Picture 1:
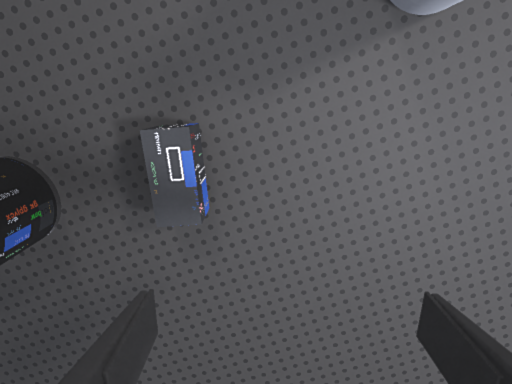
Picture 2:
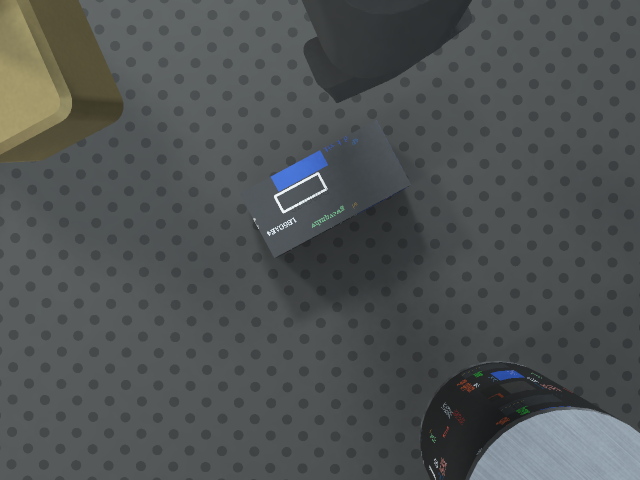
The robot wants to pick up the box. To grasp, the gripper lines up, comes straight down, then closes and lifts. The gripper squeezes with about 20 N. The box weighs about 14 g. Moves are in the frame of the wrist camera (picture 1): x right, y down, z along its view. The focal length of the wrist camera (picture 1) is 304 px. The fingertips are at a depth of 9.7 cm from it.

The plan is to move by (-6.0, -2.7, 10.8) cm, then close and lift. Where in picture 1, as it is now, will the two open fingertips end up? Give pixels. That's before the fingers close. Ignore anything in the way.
(120, 208) and (244, 209)

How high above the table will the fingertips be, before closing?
1.8 cm

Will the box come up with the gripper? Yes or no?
Yes
